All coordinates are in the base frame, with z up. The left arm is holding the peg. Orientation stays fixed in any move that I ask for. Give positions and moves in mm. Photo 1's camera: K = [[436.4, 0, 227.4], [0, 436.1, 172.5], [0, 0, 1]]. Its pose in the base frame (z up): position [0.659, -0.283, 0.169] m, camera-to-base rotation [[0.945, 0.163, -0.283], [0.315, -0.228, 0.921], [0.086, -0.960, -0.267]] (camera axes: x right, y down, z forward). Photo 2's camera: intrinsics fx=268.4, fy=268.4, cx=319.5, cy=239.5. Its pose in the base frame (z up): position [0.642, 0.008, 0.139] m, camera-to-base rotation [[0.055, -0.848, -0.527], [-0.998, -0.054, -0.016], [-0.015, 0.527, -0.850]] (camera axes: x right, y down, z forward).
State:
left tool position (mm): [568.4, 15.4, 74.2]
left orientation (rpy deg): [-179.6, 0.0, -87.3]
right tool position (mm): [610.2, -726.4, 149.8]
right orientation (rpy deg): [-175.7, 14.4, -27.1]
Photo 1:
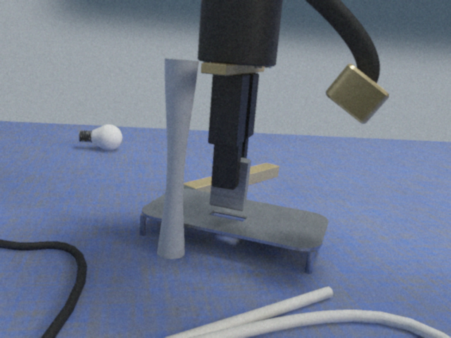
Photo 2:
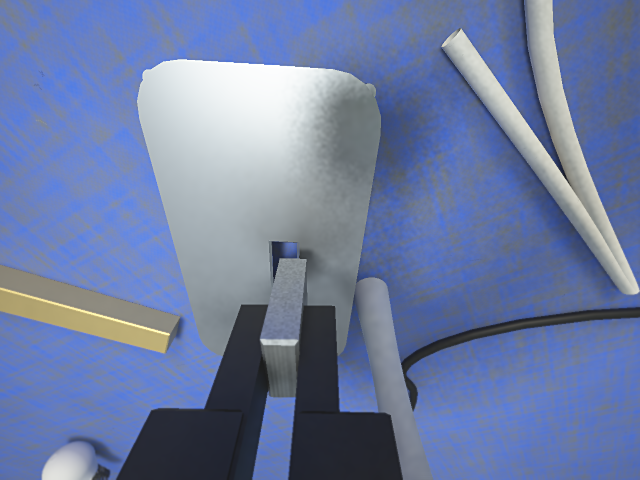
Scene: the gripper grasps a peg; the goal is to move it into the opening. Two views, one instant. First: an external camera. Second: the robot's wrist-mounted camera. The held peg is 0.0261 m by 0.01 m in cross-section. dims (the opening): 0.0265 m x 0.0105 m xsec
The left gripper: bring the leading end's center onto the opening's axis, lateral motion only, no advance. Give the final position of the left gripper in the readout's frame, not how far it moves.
[568.2, 20.7, 74.2]

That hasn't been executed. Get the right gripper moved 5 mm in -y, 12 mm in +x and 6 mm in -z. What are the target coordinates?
[622.2, -731.4, 143.8]
